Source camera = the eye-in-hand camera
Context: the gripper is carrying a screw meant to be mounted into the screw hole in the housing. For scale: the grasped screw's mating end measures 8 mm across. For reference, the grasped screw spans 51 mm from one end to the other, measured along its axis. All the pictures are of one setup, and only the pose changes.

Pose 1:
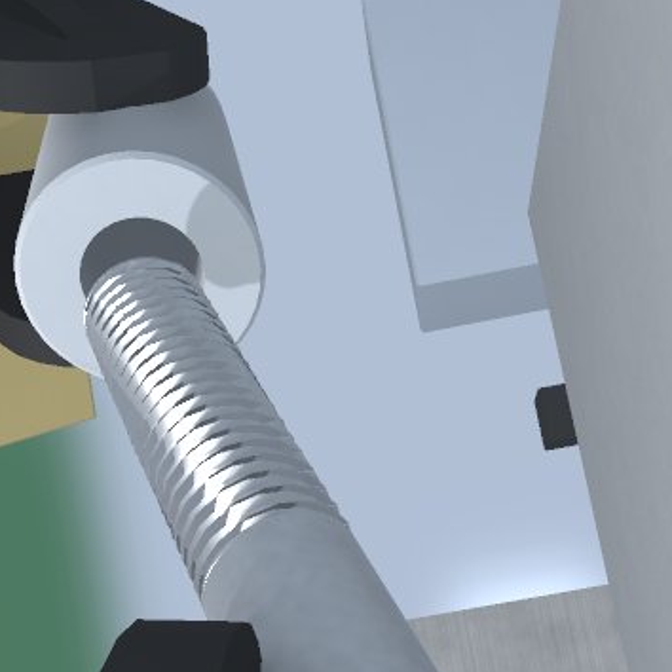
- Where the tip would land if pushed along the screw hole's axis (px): [142, 274]

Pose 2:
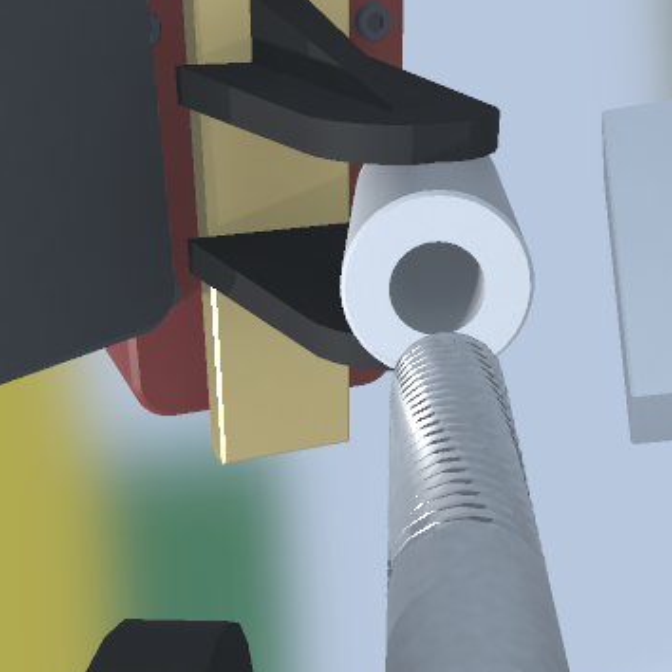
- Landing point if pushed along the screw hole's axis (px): [437, 289]

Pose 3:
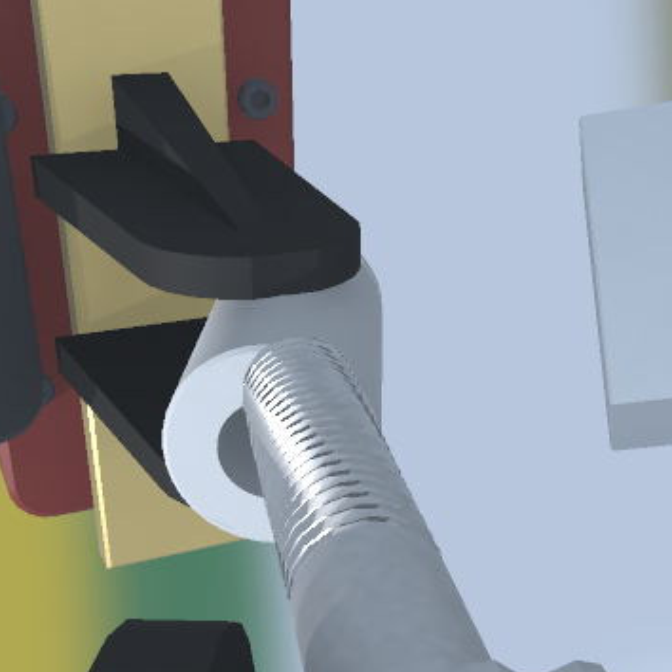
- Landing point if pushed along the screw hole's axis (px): [302, 358]

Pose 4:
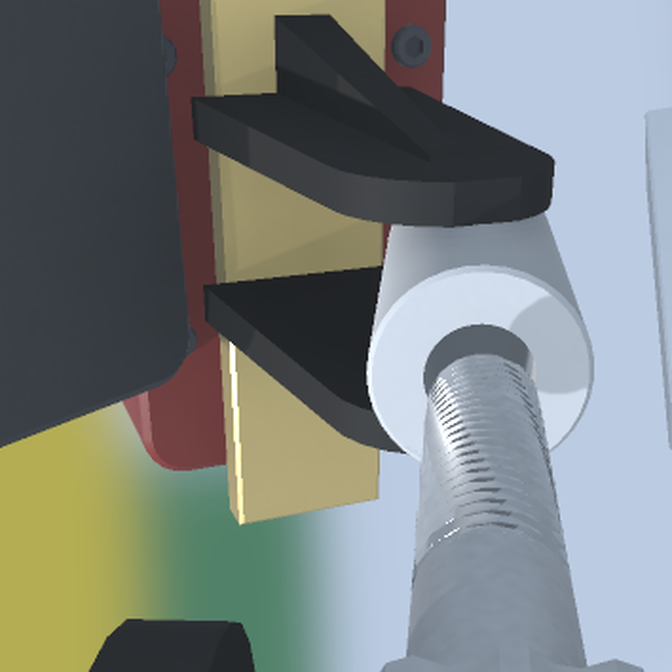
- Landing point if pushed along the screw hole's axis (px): [479, 374]

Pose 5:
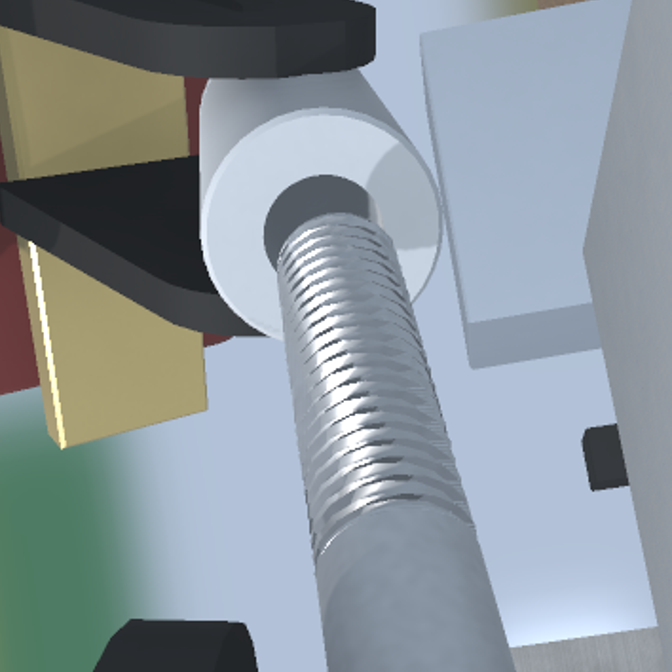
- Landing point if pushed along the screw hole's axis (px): [325, 233]

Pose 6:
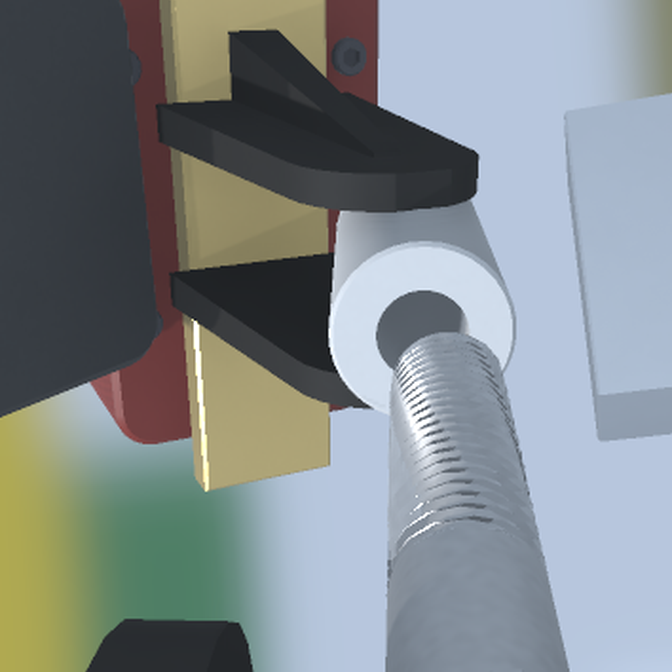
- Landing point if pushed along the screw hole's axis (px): [428, 286]

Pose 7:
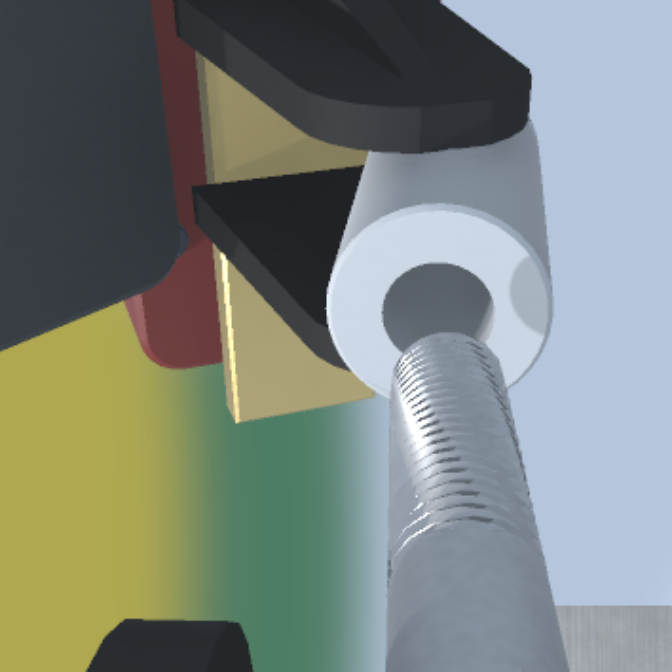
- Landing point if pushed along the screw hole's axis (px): [450, 331]

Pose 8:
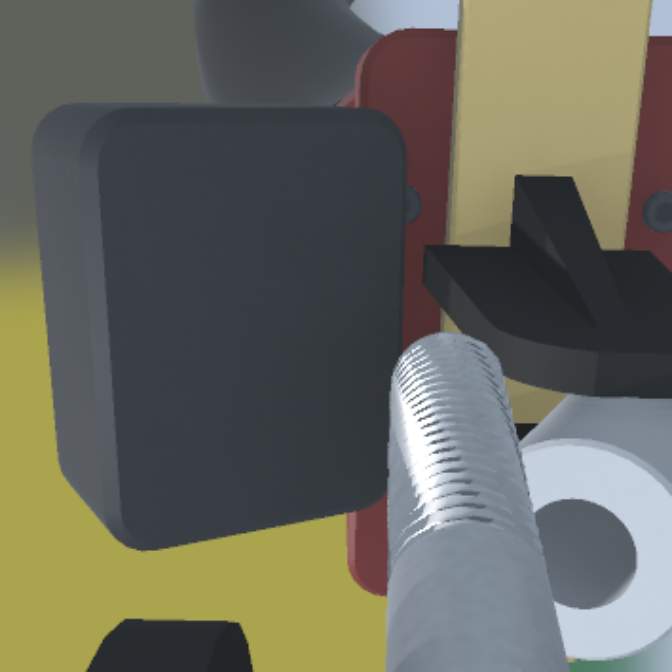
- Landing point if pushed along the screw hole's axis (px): [454, 377]
